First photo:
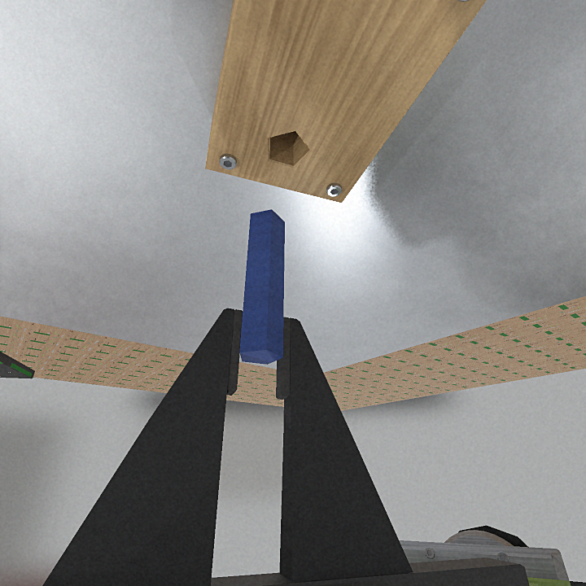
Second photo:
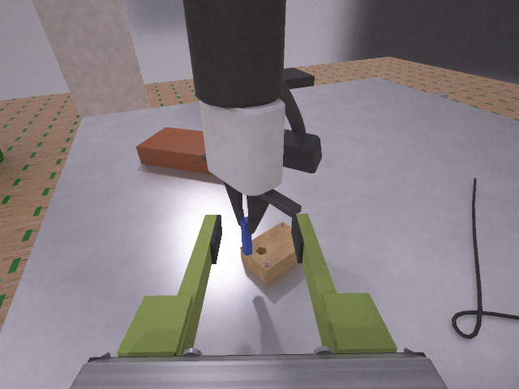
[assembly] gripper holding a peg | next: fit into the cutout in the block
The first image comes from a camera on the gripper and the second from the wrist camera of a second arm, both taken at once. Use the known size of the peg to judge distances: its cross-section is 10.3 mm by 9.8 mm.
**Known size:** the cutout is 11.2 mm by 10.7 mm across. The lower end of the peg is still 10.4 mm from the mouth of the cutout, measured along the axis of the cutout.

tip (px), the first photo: (266, 221)
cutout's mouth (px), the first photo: (287, 150)
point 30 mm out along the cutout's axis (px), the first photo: (287, 244)
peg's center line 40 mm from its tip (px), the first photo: (260, 351)
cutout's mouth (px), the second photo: (261, 250)
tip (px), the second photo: (247, 252)
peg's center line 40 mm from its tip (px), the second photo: (246, 221)
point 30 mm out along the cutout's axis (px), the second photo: (261, 229)
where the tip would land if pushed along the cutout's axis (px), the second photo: (248, 259)
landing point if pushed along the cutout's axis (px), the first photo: (267, 194)
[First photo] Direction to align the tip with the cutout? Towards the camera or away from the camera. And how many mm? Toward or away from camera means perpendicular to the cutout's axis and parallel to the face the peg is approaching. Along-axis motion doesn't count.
towards, 16.8 mm
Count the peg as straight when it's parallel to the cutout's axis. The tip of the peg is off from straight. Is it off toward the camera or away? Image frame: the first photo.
away
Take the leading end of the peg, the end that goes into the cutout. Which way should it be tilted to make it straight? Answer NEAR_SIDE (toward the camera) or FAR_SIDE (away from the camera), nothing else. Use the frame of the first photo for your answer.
NEAR_SIDE
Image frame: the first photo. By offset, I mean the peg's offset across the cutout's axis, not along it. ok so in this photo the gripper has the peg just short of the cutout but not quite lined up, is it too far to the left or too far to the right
too far to the left
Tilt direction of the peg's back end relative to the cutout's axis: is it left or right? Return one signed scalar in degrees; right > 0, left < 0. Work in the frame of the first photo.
-1
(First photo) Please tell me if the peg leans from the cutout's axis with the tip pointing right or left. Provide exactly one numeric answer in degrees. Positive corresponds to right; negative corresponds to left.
1
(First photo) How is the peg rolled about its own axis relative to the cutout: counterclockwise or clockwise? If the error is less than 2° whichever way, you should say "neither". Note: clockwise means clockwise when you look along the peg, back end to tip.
neither
